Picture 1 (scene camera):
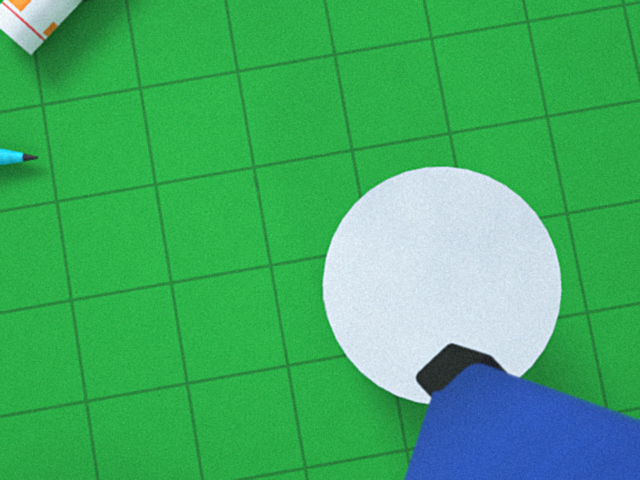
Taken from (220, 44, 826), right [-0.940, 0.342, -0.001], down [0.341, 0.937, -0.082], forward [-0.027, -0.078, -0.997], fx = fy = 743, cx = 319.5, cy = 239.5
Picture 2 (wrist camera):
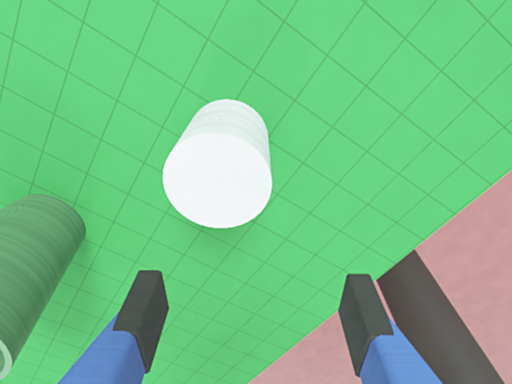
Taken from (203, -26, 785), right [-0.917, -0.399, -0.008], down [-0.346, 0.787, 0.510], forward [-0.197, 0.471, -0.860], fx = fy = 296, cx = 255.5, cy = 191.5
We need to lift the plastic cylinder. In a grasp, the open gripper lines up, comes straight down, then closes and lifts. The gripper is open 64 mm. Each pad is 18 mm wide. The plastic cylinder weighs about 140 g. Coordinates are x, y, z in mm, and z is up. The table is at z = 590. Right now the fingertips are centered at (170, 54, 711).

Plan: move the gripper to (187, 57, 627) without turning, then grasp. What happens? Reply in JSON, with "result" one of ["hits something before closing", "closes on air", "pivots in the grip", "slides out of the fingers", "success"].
{"result": "success"}

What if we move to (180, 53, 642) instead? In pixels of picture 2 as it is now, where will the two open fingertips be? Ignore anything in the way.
(182, 185) and (297, 187)

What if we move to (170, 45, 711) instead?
(172, 274) and (355, 277)

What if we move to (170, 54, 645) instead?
(198, 196) and (313, 198)
